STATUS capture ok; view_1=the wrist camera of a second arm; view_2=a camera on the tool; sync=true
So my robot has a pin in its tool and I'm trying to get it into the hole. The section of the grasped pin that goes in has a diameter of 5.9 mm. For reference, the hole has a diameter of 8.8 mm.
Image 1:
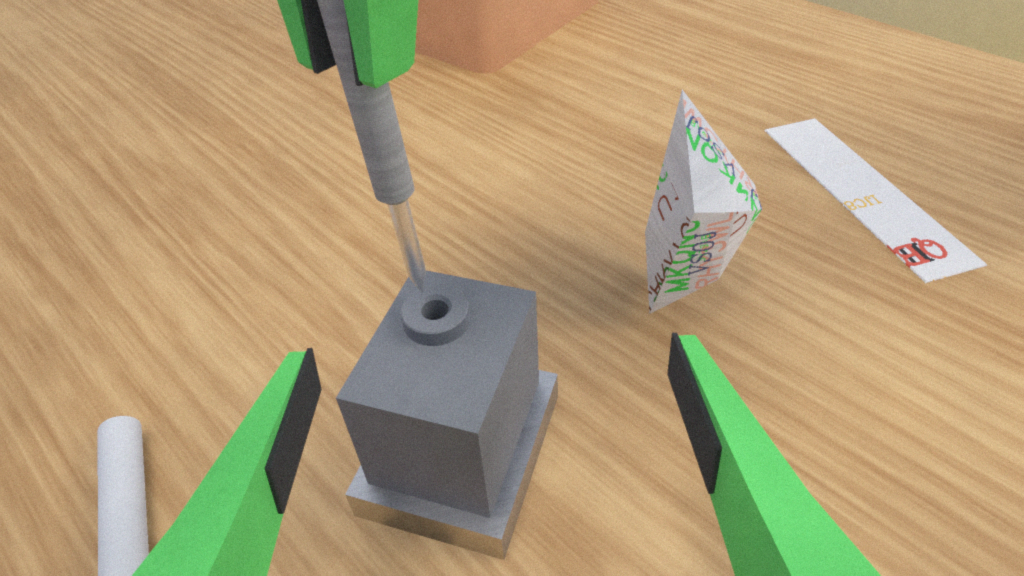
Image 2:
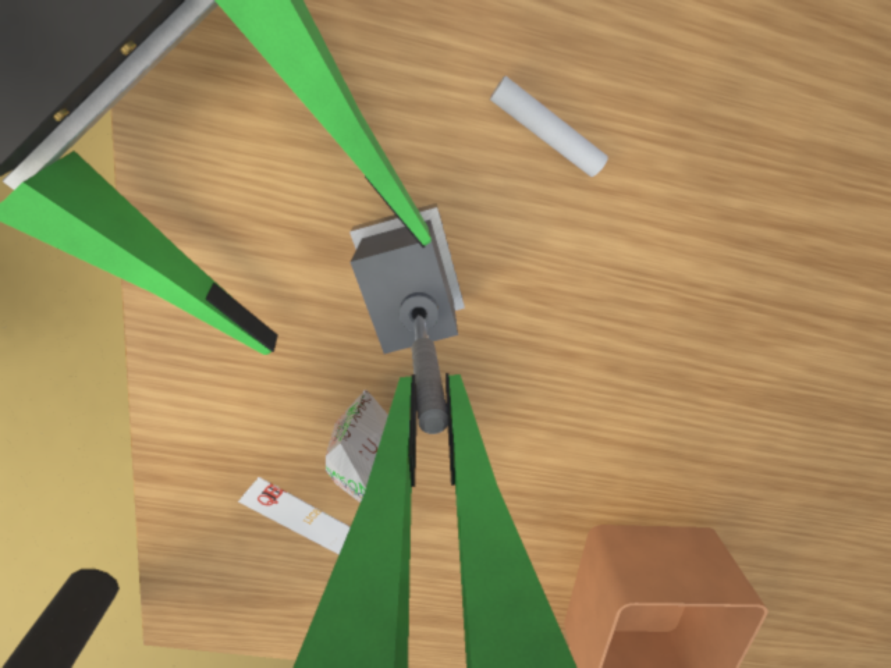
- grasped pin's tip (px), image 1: (421, 291)
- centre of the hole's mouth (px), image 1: (434, 307)
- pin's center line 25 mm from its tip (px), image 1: (404, 227)
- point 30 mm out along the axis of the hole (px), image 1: (421, 235)
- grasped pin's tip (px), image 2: (418, 315)
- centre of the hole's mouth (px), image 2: (419, 314)
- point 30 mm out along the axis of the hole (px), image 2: (417, 339)
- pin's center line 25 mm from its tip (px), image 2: (421, 336)
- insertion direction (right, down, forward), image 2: [-0.03, -0.43, 0.90]
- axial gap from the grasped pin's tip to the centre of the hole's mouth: 10 mm
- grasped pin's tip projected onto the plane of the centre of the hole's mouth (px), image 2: (419, 308)
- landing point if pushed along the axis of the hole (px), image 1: (426, 314)
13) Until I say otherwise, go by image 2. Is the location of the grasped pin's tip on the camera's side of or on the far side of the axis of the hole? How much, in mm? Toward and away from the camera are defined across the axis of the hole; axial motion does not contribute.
4 mm to the camera's side
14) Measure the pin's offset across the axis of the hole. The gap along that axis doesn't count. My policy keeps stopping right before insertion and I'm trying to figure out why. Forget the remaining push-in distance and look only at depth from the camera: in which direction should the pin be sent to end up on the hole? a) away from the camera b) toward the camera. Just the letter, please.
a
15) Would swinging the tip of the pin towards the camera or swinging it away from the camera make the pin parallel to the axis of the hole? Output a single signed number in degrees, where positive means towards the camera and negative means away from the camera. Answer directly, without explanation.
0.3
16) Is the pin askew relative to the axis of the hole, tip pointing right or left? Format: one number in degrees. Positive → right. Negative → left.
-4.2
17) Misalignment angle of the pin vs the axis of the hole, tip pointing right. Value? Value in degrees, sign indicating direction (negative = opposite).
-4.2
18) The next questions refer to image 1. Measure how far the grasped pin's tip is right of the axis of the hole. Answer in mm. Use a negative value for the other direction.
-3
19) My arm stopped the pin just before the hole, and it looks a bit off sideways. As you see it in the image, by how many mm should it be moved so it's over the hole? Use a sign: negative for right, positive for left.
-3 mm
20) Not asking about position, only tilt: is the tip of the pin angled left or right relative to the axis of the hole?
right
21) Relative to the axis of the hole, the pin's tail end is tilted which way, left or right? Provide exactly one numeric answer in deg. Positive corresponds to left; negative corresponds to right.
3.0
